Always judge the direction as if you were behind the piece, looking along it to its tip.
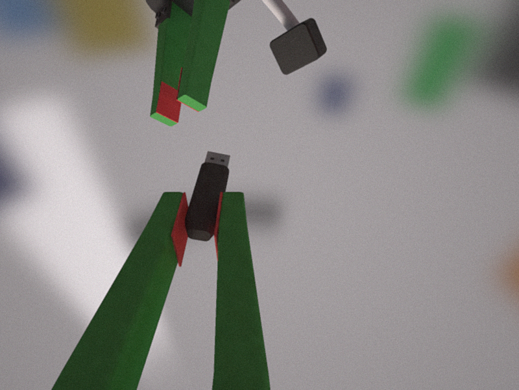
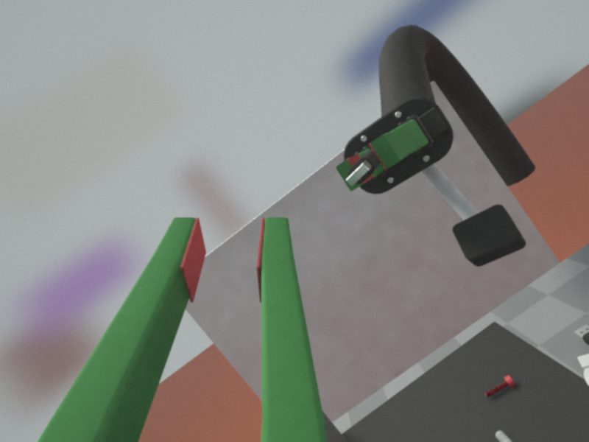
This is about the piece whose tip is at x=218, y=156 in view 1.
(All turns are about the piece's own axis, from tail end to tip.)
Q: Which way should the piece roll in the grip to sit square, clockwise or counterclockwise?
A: Counterclockwise

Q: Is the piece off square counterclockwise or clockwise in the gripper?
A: Clockwise
